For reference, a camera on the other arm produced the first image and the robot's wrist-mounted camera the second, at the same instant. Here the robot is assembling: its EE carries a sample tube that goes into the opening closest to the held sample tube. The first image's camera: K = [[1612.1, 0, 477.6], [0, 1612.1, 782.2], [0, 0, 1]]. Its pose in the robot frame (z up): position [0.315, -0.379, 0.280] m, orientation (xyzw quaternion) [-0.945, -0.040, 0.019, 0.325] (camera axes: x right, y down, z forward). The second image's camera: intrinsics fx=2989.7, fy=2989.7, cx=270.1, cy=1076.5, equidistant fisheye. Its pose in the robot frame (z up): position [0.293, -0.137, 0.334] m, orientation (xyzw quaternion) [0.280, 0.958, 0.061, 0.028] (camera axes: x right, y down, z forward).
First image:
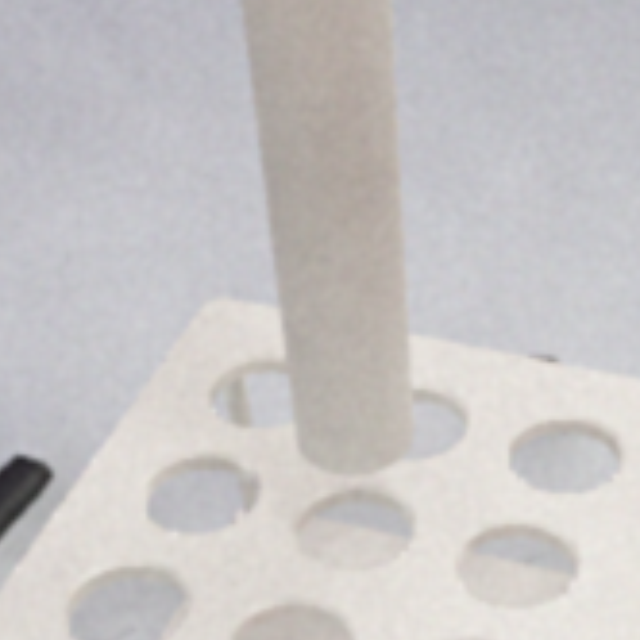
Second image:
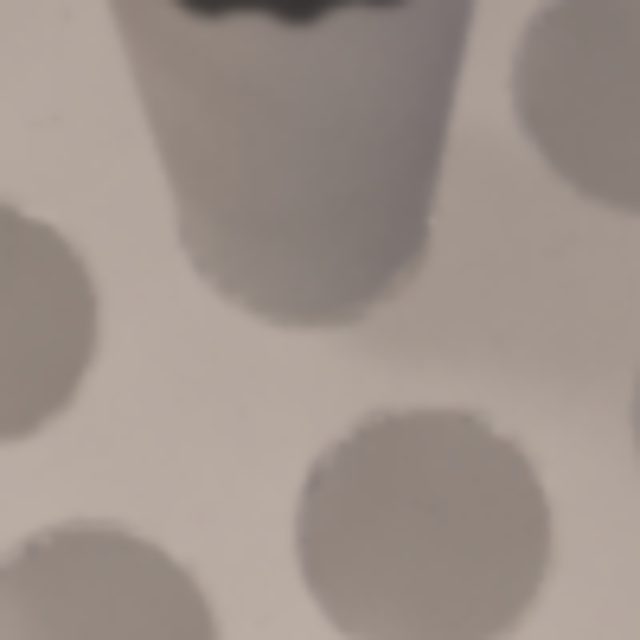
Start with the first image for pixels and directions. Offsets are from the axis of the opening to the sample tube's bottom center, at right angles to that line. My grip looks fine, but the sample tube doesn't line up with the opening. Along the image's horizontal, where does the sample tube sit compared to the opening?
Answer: To the right of it.
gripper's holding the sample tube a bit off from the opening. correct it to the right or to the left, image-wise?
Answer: to the left
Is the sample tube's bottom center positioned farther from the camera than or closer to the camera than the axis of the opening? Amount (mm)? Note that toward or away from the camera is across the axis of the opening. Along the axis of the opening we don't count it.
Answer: 1 mm farther
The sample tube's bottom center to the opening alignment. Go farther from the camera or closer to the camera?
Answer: Closer
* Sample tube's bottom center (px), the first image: (355, 440)
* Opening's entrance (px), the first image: (354, 526)
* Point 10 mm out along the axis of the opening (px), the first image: (349, 482)
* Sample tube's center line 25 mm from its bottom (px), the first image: (344, 314)
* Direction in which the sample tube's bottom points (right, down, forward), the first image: [0.01, 0.62, 0.79]
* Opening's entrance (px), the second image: (308, 199)
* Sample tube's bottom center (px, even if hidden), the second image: (304, 189)
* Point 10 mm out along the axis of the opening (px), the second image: (307, 179)
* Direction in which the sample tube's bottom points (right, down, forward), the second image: [0.02, -0.13, 0.99]
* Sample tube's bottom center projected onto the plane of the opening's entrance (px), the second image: (306, 224)
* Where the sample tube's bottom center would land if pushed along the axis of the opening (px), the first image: (362, 519)
